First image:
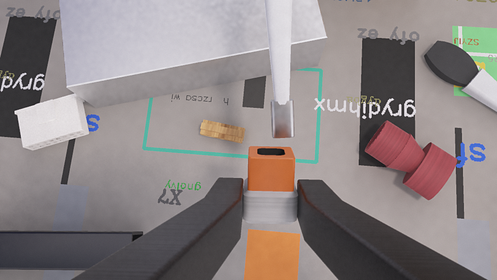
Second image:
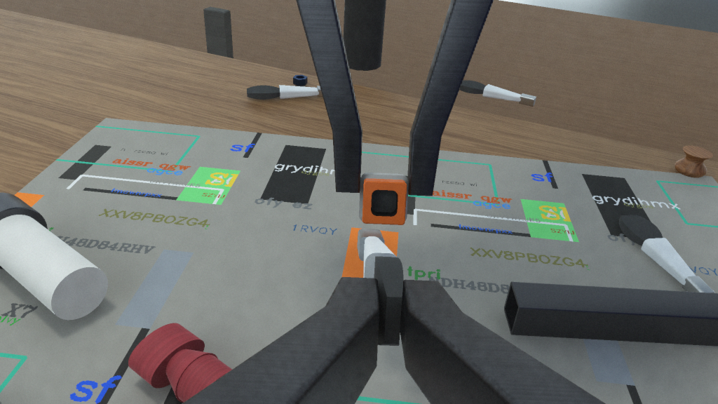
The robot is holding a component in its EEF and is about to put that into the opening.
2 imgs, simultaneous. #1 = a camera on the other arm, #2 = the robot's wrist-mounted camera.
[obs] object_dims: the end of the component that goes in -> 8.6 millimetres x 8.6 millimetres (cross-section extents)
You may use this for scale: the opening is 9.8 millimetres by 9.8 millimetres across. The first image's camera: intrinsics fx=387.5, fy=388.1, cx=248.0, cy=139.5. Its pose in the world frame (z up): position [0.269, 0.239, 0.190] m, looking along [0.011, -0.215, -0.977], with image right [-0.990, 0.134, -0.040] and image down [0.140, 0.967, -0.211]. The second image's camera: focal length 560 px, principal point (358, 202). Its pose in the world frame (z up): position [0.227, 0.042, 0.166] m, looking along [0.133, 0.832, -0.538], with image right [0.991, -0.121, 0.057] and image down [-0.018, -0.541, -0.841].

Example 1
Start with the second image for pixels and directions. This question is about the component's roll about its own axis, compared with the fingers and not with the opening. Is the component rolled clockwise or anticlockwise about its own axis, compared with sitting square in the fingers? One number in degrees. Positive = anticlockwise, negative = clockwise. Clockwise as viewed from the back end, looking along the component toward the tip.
-1
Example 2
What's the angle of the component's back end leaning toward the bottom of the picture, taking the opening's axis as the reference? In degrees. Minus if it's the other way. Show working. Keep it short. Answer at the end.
Tip at (369, 240)
50 mm back along its center line: (381, 280)
If it were straight, that would be at (368, 274)
The difference has a component of 6.7 px toward the bottom of the picture
At about 3.46 px/mm, that's 6.7 / 3.46 = 1.9 mm
Its back end leans asin(1.9 / 50) = 2° that way, so its tip points toward the top of the picture
So: 2
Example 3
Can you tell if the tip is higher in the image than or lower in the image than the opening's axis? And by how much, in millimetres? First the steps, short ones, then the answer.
Tip at (369, 240), opening at (384, 203)
Gap along the axis ≈ 2.8 mm
Pushed straight in, it lands at (369, 238)
Its miss has a component of 35.5 px toward the bottom of the picture
Scale that way ≈ 2.64 px/mm
Offset = 35.5 / 2.64 = 13.4 mm
So: 13.4 mm lower
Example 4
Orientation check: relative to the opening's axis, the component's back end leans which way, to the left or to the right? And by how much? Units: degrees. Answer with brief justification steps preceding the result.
Tip at (369, 240)
50 mm back along its center line: (381, 280)
If it were straight, that would be at (368, 274)
The difference has a component of 12.8 px to the right
At about 3.54 px/mm, that's 12.8 / 3.54 = 3.6 mm
Its back end leans asin(3.6 / 50) = 4° that way, so its tip points to the left
So: 4° right
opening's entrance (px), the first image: (270, 151)
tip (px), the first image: (283, 136)
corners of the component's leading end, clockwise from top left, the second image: (358, 228), (380, 229), (379, 251), (357, 250)
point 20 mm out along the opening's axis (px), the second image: (385, 210)
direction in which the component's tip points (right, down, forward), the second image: [-0.05, -0.16, 0.99]
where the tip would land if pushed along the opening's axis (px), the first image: (282, 142)
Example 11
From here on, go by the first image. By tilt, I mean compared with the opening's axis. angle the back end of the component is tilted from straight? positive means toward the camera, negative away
-2°
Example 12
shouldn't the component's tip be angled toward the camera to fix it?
no
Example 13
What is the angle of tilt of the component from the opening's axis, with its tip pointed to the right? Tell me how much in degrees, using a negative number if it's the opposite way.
4
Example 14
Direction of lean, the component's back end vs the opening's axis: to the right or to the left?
left
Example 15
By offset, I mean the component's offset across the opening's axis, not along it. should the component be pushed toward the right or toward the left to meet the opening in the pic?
toward the left
